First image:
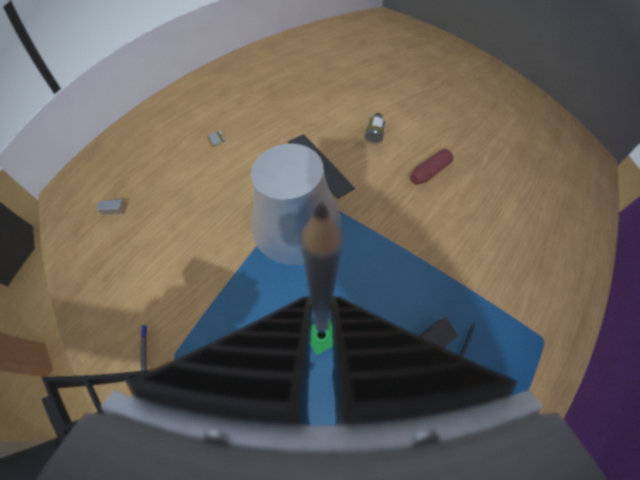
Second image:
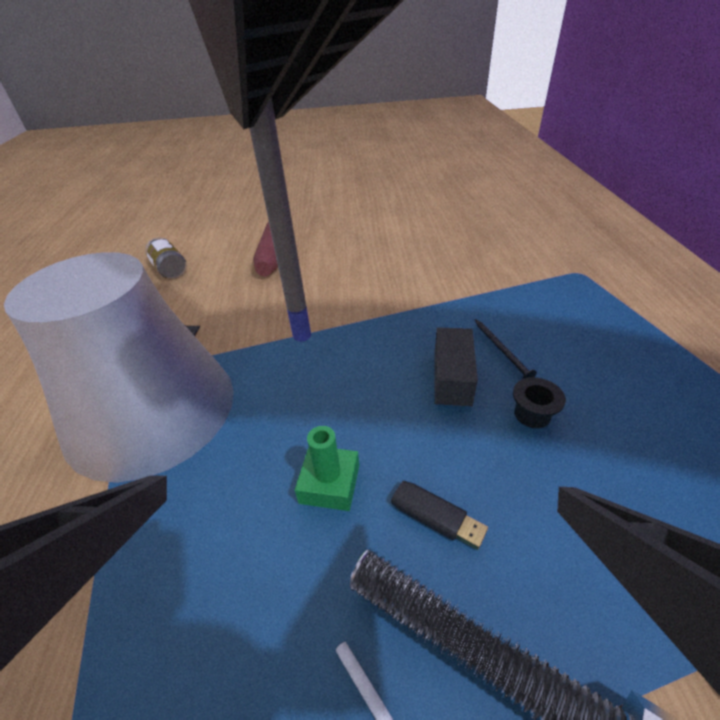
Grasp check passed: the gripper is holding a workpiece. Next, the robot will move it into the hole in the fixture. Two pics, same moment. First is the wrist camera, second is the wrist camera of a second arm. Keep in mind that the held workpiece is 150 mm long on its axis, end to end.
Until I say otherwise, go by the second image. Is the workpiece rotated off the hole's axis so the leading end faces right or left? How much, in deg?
0°

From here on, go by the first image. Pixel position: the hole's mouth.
(321, 334)

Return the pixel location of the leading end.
(321, 327)

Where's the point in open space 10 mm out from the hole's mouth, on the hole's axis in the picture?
(321, 333)

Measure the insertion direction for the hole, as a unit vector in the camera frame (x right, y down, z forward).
[0.01, 0.42, 0.91]

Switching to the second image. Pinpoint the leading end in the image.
(302, 337)

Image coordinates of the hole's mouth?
(321, 436)

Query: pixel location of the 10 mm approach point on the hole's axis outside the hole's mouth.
(318, 424)

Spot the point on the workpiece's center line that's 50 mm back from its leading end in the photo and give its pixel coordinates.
(279, 214)

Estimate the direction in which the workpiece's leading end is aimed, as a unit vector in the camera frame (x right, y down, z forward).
[0.05, 0.73, 0.68]

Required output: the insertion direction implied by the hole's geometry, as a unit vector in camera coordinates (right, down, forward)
[0.05, 0.73, 0.68]

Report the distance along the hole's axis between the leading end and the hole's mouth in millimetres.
64 mm

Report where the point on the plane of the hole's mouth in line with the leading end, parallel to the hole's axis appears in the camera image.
(321, 436)

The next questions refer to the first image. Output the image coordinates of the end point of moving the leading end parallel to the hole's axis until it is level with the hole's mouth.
(321, 334)
